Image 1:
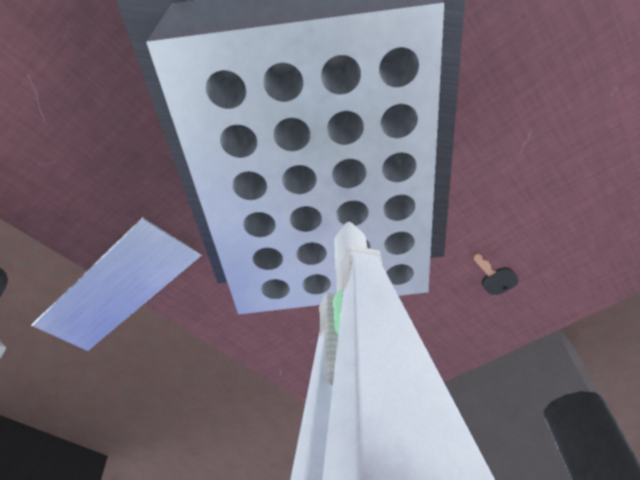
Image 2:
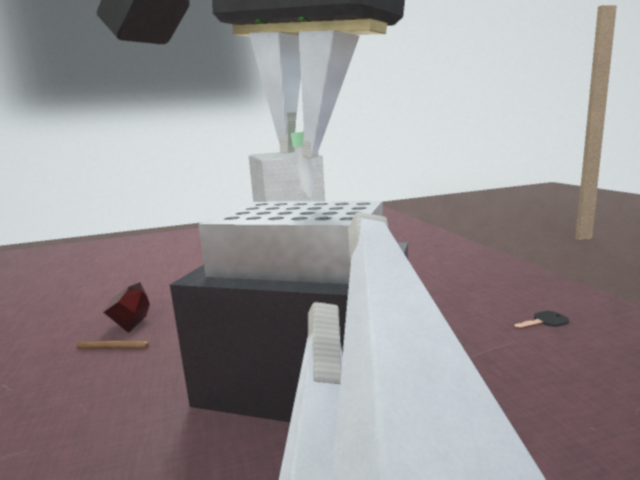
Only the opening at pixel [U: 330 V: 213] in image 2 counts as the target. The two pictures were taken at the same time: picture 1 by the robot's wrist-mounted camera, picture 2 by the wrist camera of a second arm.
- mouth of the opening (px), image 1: (311,253)
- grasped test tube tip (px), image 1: (348,225)
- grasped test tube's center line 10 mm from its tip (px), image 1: (350,243)
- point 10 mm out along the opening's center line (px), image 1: (312,273)
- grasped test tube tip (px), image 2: (310,197)
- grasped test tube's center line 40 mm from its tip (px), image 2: (300,138)
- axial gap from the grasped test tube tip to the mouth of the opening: 8.4 mm
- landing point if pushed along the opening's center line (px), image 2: (310,209)
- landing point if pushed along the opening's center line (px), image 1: (346,209)
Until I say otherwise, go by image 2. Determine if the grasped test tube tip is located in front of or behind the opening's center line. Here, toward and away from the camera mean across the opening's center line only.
behind
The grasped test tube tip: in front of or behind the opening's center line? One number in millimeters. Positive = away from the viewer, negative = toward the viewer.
+18.6
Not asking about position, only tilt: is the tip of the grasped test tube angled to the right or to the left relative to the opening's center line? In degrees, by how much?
right, 5°
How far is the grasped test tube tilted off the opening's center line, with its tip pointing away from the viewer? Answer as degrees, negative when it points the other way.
+1
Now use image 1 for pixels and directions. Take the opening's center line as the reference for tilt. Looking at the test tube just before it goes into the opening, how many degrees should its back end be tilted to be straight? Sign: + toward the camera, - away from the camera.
-5°
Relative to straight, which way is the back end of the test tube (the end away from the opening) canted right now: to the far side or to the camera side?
Camera side
